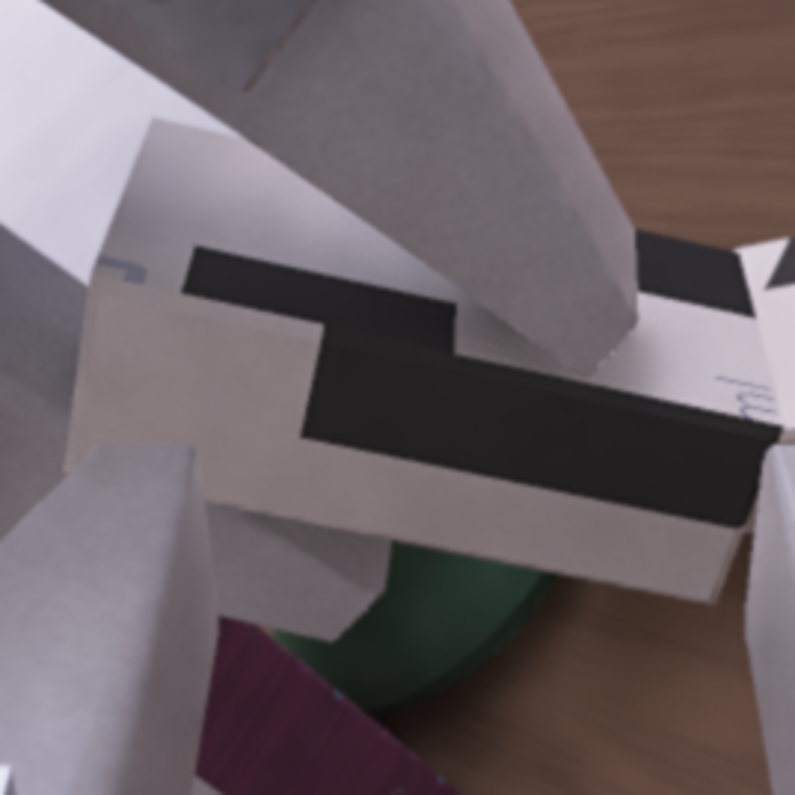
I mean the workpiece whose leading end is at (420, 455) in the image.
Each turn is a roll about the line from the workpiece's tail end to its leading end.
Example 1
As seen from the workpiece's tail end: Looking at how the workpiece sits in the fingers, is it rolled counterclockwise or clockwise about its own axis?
clockwise
